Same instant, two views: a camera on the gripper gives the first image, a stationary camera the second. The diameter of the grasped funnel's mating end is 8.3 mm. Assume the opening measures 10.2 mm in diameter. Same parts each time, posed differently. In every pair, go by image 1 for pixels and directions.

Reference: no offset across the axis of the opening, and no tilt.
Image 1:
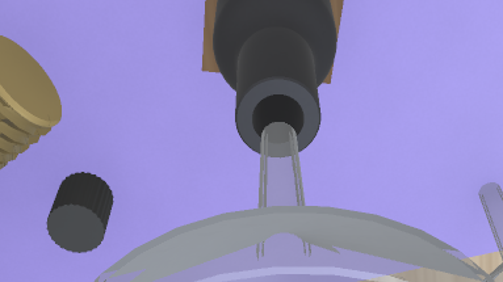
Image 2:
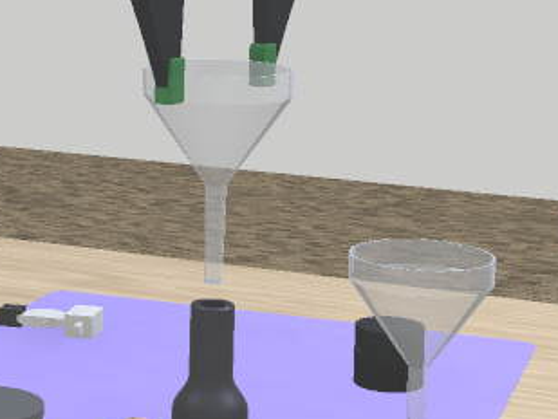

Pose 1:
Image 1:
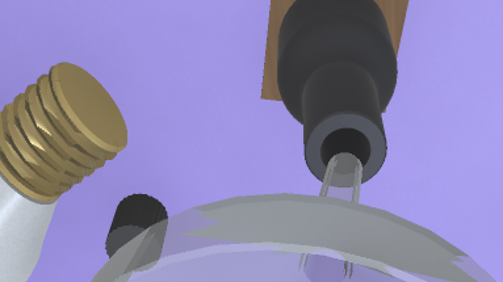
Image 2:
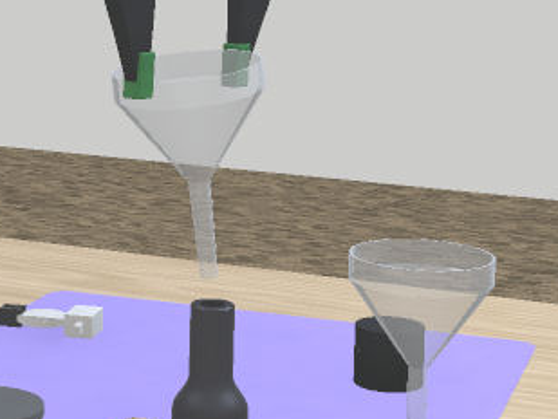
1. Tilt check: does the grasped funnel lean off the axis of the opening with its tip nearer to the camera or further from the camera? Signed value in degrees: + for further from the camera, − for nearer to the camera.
4.9

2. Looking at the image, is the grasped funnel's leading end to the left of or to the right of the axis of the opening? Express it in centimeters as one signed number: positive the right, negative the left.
-0.05

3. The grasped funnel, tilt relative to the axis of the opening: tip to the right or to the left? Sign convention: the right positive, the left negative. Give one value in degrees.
6.9

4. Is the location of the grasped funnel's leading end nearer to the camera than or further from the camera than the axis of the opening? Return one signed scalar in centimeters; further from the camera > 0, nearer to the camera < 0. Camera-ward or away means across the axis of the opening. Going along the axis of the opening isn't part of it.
-0.15

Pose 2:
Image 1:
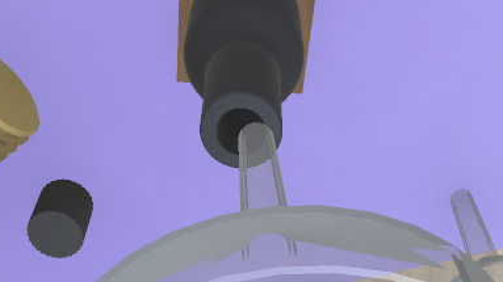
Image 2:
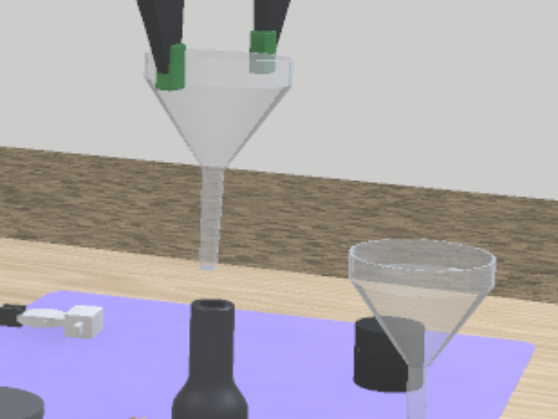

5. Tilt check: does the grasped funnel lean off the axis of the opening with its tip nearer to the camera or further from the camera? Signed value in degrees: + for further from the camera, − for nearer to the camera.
0.2

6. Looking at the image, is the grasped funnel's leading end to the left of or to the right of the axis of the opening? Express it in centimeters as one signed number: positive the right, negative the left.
0.29

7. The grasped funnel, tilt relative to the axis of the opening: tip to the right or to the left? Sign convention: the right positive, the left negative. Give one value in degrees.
-3.2

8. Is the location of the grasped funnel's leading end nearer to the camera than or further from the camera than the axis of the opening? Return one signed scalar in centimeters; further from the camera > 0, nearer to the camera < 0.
-0.45

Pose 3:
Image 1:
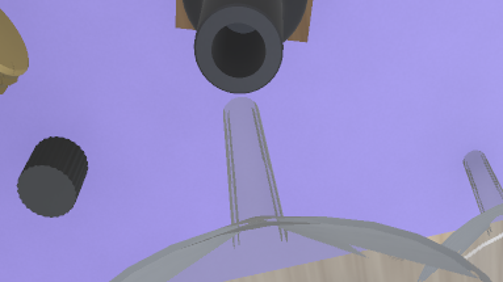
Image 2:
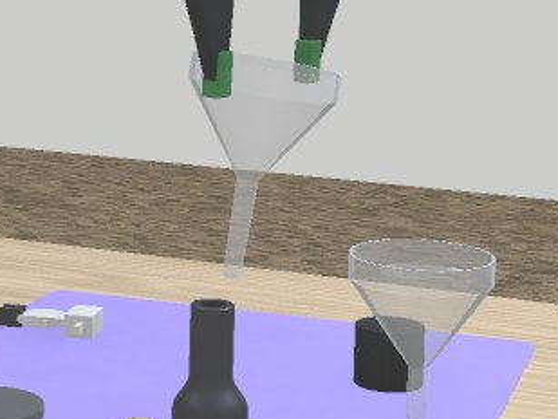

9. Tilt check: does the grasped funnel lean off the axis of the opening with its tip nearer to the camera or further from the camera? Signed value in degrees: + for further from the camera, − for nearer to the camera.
-5.1

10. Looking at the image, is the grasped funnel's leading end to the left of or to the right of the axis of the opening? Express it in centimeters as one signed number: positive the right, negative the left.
0.15

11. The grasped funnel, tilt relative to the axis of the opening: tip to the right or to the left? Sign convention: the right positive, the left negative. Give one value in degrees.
-6.7

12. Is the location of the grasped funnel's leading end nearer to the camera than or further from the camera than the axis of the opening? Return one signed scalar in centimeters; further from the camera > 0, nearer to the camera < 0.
0.73
